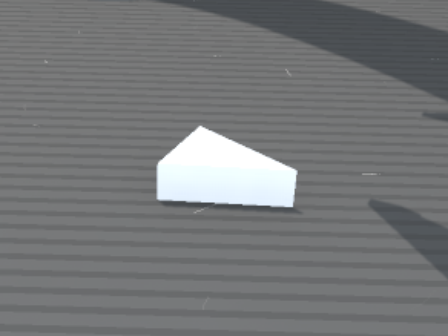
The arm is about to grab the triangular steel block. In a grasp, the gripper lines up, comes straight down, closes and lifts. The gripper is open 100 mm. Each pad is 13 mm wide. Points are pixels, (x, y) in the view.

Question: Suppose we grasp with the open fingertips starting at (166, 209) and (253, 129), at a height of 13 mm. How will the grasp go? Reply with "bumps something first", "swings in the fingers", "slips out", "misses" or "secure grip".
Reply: secure grip
